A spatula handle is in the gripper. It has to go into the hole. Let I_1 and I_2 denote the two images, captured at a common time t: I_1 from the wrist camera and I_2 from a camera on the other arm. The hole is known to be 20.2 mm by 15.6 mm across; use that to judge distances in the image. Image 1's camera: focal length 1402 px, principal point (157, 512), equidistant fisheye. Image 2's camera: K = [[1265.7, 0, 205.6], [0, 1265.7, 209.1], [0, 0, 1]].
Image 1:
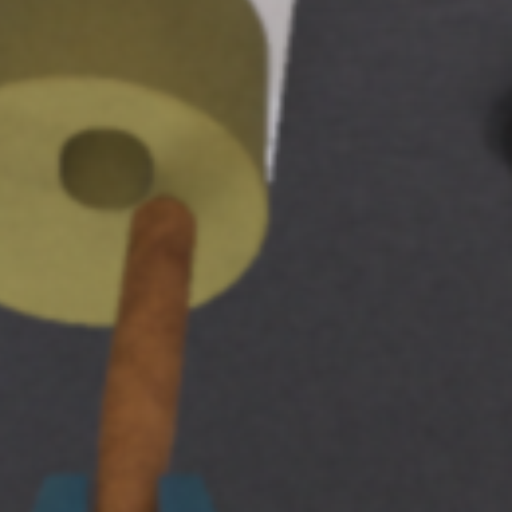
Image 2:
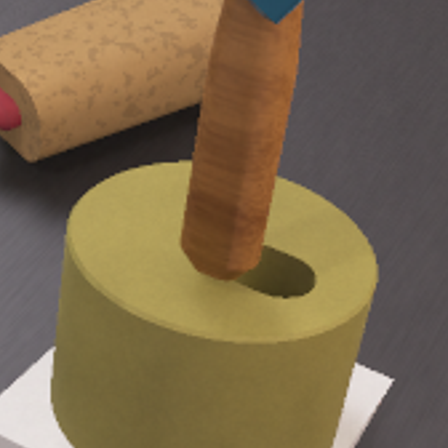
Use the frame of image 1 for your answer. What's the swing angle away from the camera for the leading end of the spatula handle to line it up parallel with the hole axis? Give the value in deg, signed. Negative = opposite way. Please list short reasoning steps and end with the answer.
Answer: If it were straight, the spatula handle would be seen about 47° from end-on
It's seen about 48° from end-on
Its rear end leans 48 - 47 = 1° farther from the camera, so its leading end points closer to the camera
So: 1

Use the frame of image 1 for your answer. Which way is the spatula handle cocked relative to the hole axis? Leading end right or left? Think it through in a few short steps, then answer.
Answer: Leading end at (166, 213)
50 mm back along its center line: (132, 464)
If it were straight, that would be at (146, 462)
The difference has a component of 13.7 px left
At about 6.75 px/mm, that's 13.7 / 6.75 = 2.0 mm
Its rear end leans asin(2.0 / 50) = 2° that way, so its leading end points right
So: right

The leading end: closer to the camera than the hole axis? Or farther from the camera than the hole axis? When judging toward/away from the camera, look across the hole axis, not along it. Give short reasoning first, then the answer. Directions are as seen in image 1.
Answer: Image 1: leading end at (166, 213), hole at (106, 170)
Image 2: leading end at (216, 268), hole at (266, 269)
Let g be the gap along the axis, d the offset away from image 1's camera, and s the offset to the right in image 1
s ≈ 10.7 mm
In image 1 it looks 6.1 mm out along the axis: 0.72 g + 0.7 d - 0.02 s = 6.1
In image 2 it looks -9.3 mm across the axis (right is positive): -0.93 d - 0.36 s = -9.3
Solving: g = 3.1 mm, d = 5.9 mm
So: farther
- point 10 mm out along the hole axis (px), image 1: (101, 214)
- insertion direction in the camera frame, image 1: [0.06, -0.86, 0.51]
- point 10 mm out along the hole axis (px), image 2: (275, 227)
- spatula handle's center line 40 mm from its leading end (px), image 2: (250, 76)
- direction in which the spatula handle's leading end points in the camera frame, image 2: [-0.15, 0.86, 0.49]
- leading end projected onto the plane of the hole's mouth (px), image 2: (214, 282)
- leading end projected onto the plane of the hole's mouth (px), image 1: (167, 200)

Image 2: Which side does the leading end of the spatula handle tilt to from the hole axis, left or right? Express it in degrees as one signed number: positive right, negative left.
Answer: 0
